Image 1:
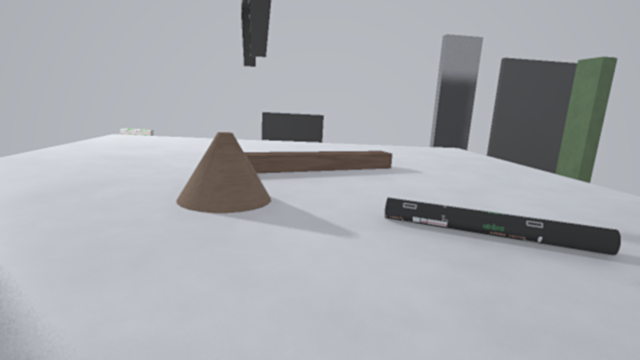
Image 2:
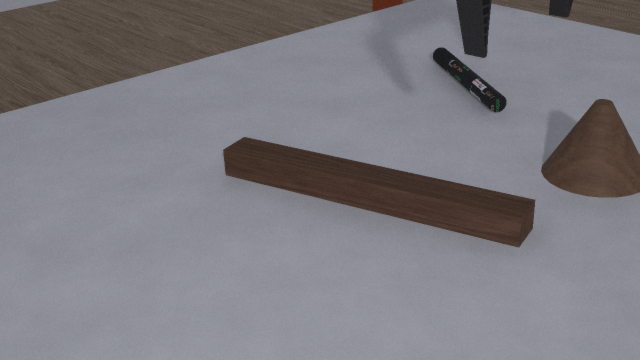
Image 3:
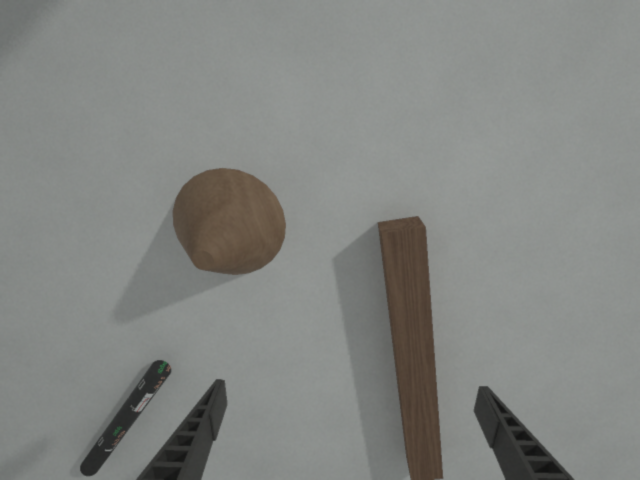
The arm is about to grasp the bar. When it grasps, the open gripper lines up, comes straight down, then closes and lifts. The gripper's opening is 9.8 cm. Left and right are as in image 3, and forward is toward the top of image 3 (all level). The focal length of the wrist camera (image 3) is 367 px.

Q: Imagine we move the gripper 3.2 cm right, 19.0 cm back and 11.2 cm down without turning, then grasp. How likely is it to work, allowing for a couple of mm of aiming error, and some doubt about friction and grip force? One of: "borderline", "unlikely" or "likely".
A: unlikely
